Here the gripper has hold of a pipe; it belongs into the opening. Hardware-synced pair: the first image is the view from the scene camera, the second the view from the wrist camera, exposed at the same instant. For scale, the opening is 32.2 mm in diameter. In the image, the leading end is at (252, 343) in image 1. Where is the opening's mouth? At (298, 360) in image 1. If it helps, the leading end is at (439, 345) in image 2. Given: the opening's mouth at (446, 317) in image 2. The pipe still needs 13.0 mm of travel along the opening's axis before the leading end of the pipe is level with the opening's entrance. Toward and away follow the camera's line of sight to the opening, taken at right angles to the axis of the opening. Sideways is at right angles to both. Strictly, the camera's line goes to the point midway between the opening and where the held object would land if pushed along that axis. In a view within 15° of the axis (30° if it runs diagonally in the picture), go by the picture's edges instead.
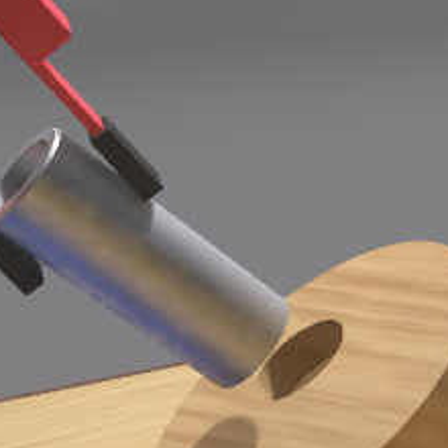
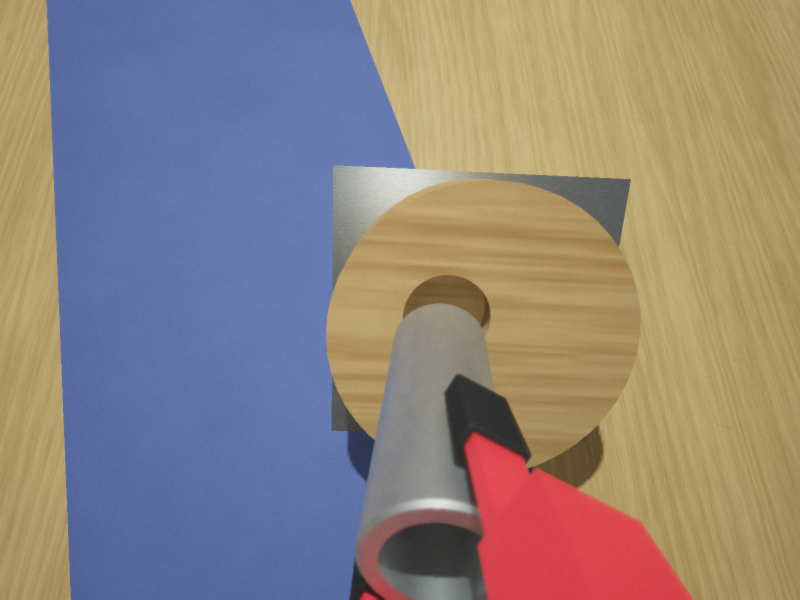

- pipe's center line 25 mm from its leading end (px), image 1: (183, 293)
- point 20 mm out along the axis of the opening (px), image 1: (254, 312)
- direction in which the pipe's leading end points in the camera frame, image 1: [0.64, 0.53, 0.56]
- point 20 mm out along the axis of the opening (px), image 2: (452, 336)
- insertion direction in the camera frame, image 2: [0.00, -0.27, 0.96]
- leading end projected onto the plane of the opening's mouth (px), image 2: (436, 332)
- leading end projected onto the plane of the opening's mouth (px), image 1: (280, 373)

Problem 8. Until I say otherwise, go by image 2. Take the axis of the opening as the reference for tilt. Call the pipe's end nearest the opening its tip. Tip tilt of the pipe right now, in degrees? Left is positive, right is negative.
-6.5°

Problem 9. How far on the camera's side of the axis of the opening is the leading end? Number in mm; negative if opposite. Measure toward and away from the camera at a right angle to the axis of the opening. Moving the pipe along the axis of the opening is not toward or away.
-4

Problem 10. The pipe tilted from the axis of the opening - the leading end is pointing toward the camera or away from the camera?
toward

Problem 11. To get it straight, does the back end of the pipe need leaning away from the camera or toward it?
Toward the camera
